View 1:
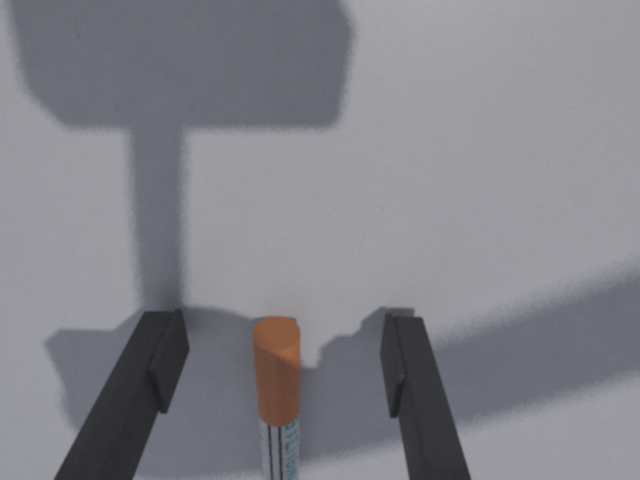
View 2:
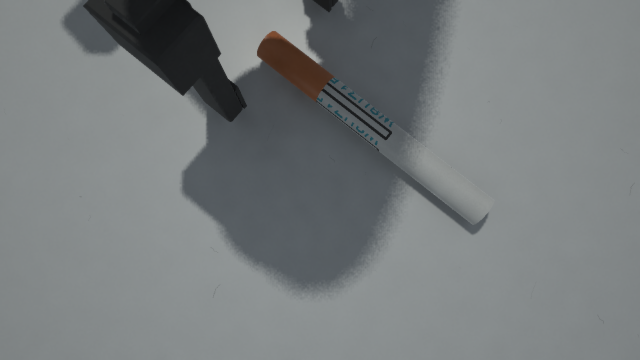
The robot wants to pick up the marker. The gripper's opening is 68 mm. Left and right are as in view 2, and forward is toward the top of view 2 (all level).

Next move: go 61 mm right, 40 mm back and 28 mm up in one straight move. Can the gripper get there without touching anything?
Yes.
